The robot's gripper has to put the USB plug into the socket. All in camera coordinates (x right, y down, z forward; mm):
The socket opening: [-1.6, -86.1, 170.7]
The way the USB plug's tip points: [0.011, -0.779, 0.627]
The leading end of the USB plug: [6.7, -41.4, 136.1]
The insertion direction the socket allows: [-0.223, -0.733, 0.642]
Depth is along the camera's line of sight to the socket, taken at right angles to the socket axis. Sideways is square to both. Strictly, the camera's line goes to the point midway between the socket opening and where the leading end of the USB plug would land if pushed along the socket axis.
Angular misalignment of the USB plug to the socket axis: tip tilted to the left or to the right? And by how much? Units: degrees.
13.2° right
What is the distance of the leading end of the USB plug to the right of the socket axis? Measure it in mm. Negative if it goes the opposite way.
-5.5
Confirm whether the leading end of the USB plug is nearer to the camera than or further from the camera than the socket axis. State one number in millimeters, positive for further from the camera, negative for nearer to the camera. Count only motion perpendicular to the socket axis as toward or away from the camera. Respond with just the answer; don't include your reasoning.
1.1
